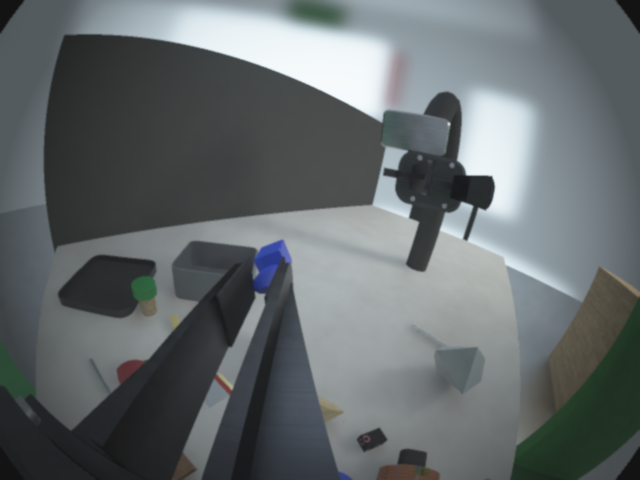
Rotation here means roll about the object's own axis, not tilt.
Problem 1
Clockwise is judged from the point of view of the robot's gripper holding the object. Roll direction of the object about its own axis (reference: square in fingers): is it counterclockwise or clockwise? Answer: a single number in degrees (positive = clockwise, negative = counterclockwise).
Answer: -19
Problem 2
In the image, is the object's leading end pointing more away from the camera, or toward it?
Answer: away
